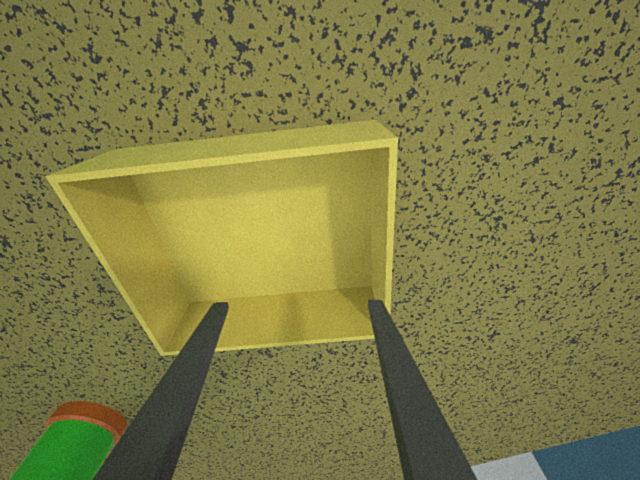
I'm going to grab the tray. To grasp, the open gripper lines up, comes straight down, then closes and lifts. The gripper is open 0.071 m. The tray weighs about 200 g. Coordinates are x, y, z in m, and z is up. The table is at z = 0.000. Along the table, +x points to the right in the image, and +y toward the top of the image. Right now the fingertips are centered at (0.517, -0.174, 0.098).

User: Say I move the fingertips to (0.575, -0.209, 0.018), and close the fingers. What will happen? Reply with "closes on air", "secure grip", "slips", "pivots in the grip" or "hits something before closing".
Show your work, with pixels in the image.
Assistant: Open fingertips: (333, 263) and (419, 262)
Their height above the table: 0.018 m
Way in: clear.
The fingers overlap it by 0.040 m from their tips.
Width at the pads: 0.004 m
Once gripped, the pads press on it head-on.
Weight: about 200 g
Center of mass: (261, 241), 0.096 m horizontally from the middle of where it's gripped
The pads can hold that.
Answer: secure grip
